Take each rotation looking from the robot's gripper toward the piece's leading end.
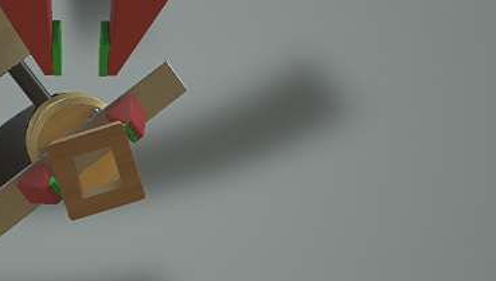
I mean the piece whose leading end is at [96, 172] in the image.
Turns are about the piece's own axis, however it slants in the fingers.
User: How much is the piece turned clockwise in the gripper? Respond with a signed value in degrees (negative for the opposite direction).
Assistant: -20.1
